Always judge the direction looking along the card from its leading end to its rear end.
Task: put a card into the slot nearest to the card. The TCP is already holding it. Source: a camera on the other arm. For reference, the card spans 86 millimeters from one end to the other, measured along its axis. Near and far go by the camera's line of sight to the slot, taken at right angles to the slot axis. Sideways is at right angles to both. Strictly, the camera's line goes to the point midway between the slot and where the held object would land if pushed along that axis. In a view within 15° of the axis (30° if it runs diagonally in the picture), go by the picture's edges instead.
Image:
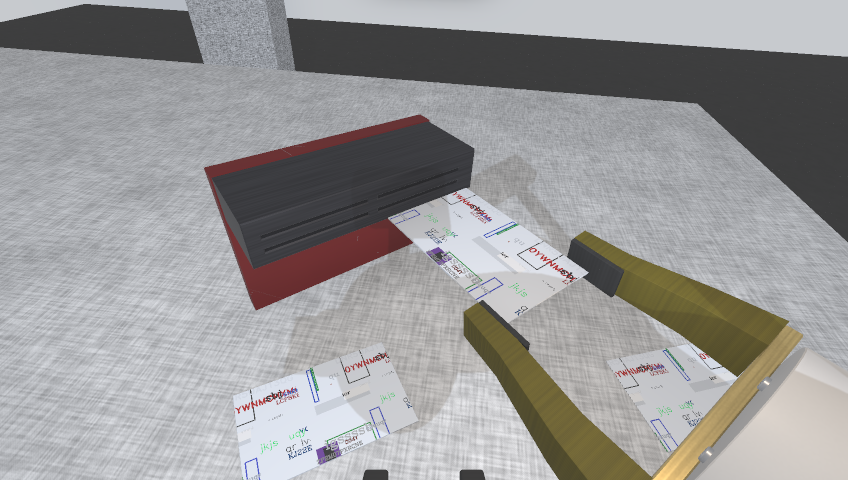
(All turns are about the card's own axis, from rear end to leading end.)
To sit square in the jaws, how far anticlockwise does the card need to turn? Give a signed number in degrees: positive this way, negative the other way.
-8
